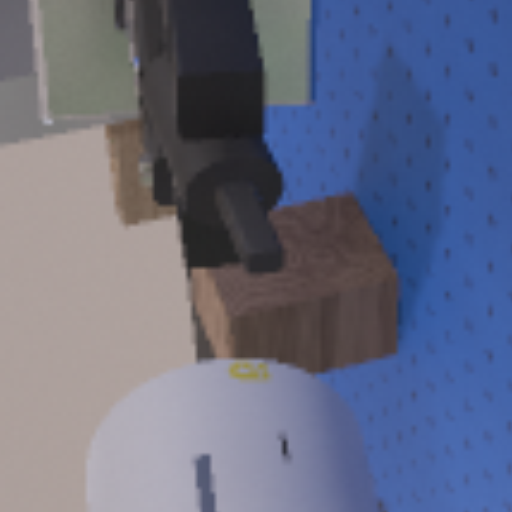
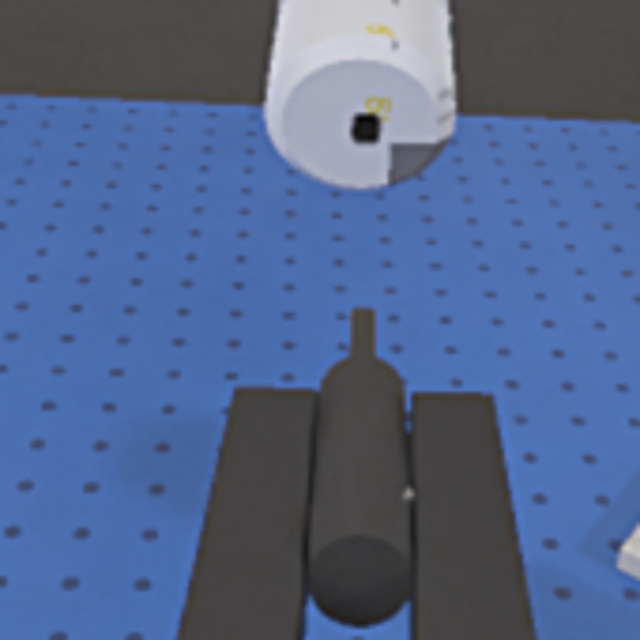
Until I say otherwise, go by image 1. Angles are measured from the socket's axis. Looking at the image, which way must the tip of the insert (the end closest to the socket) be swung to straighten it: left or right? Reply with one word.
left
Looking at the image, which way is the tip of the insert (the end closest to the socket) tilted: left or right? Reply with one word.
right
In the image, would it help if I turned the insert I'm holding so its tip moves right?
No
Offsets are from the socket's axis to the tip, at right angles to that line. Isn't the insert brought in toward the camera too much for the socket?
No
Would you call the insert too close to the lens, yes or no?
No
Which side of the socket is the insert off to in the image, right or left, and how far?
Right, 6.2 mm
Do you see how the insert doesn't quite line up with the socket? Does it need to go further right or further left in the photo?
It needs to go further left.
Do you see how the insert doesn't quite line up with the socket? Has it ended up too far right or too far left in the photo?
It's ended up too far right.
